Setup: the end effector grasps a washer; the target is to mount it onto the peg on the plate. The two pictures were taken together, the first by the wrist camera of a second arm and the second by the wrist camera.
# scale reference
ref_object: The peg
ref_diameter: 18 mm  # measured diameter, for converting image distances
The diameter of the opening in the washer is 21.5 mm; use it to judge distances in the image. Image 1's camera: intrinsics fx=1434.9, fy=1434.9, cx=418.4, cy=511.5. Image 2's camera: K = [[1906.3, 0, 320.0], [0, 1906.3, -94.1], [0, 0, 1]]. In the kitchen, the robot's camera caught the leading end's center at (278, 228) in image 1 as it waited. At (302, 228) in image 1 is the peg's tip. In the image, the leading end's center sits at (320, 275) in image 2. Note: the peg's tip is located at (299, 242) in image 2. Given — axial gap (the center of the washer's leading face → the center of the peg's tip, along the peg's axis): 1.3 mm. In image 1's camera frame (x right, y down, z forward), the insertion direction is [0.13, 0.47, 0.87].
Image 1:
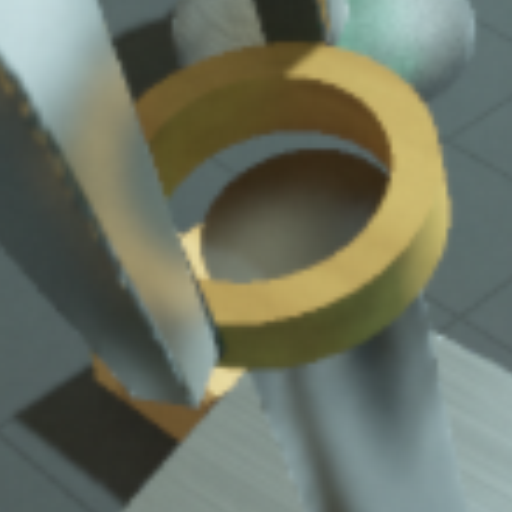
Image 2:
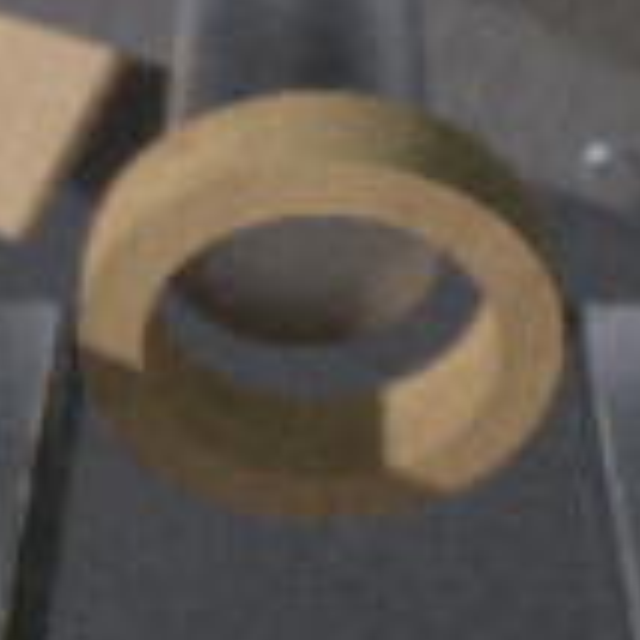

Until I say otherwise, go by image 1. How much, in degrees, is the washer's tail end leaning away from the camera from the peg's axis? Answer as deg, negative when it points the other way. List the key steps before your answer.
If it were straight, the washer would be seen about 41° from end-on
It's seen about 41° from end-on
Its tail end leans 41 - 41 = 0°
Final answer: 0
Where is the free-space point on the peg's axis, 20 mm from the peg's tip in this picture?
(249, 53)
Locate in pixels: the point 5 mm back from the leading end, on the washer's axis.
(265, 189)
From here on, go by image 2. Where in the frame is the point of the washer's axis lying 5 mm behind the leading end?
(320, 331)
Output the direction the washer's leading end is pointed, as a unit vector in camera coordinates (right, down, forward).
[0.00, -0.52, 0.85]
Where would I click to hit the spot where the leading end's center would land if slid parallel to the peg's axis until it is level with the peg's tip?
(320, 261)
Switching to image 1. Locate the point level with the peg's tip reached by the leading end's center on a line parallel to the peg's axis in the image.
(281, 238)
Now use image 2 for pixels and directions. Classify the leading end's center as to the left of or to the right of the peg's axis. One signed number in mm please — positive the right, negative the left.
1.3
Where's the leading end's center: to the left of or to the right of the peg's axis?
right
